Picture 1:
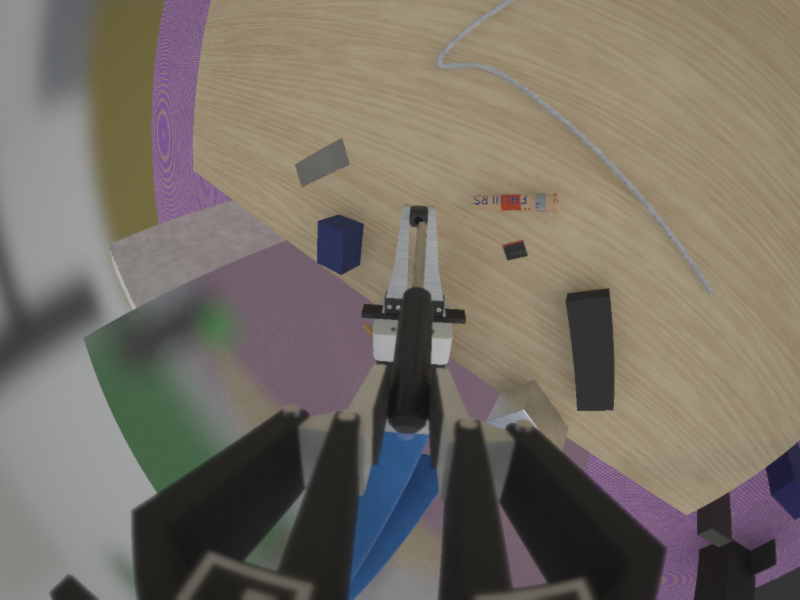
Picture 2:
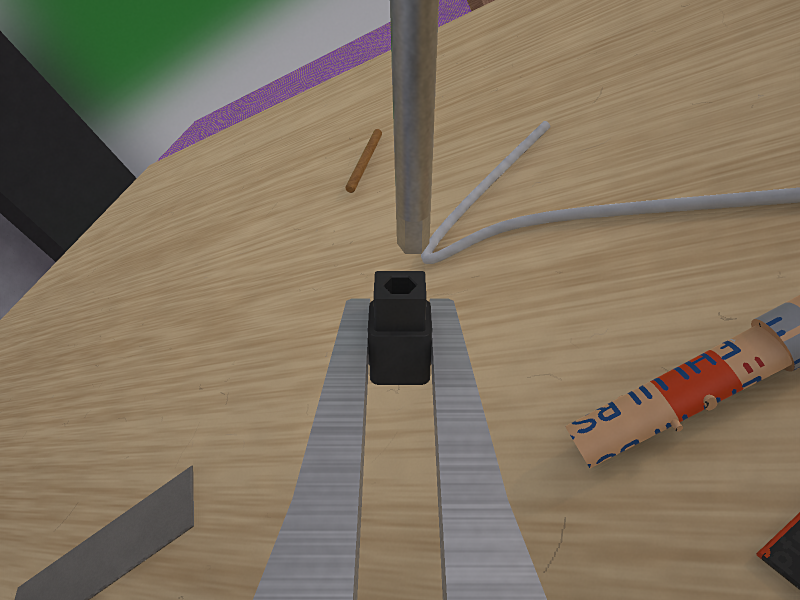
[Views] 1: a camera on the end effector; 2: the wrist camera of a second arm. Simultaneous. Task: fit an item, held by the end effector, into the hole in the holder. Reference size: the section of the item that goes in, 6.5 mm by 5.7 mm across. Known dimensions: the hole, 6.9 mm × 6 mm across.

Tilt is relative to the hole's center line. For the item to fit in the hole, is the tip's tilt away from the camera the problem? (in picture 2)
Yes
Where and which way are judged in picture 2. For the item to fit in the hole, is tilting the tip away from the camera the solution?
No
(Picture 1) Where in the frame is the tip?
[422, 224]
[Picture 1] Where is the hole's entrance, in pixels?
[418, 220]
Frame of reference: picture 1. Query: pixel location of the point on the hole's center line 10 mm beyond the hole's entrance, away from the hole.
[418, 224]
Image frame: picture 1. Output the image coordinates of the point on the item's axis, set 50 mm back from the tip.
[419, 270]
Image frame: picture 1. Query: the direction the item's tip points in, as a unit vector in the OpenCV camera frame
[0.09, -0.71, 0.69]
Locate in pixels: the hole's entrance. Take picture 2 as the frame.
[400, 284]
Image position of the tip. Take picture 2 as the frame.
[413, 244]
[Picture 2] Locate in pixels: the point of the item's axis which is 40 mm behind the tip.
[414, 62]
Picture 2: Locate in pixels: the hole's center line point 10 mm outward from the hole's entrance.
[400, 244]
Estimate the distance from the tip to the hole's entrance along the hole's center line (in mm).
10.1 mm
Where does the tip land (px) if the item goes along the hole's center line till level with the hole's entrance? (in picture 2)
[412, 284]
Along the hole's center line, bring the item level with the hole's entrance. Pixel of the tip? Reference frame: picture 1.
[422, 221]
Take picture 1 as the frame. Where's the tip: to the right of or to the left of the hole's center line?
right
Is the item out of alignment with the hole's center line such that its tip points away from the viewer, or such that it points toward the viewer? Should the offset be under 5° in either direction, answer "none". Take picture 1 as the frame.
toward
